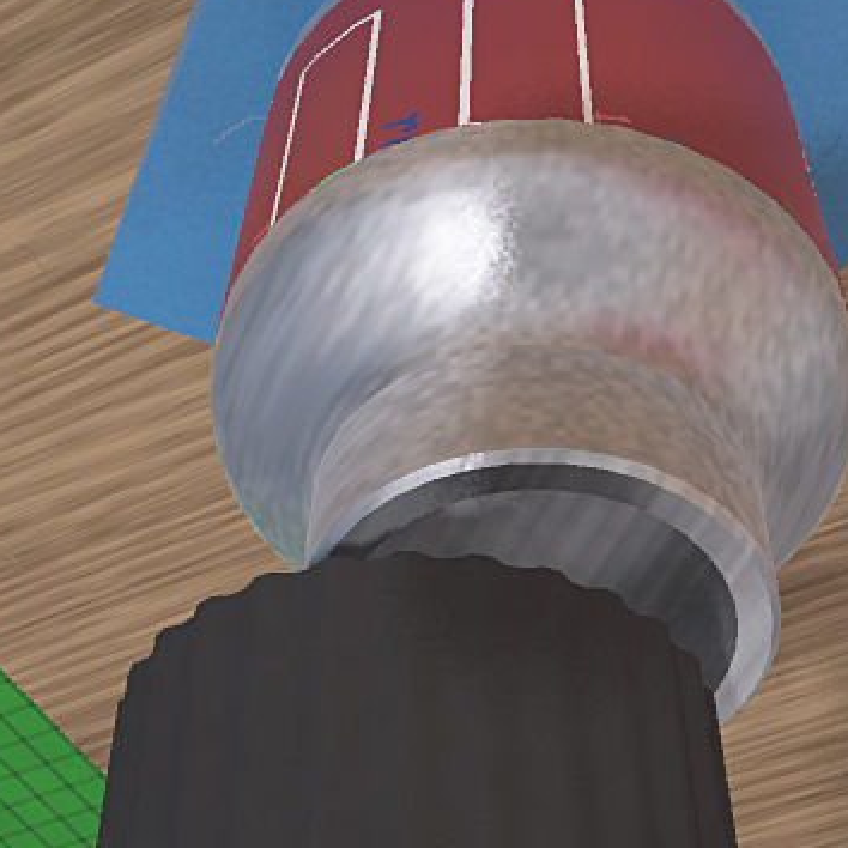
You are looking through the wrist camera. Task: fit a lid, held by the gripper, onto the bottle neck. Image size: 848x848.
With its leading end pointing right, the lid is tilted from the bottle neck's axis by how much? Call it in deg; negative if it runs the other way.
-2

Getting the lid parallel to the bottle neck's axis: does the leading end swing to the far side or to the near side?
far side

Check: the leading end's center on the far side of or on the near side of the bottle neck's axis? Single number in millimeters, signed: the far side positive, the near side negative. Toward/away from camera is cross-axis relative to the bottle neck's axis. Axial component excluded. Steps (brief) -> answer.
Leading end at [416, 738], bottle neck at [537, 637]
Gap along the axis ≈ 9.9 mm
Pushed straight on, it lands at [422, 624]
Its miss has a component of 9.9 px to the near side
Scale that way ≈ 9.89 px/mm
Offset = 9.9 / 9.89 = 1.0 mm
Answer: -1.0

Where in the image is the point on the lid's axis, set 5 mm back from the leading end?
[416, 808]

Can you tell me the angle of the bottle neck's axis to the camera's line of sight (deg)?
48 deg

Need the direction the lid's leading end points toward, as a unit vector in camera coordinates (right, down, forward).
[0.00, -0.67, 0.74]

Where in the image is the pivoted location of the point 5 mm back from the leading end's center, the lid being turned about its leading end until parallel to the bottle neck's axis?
[413, 802]

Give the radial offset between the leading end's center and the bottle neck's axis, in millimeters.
8.1 mm
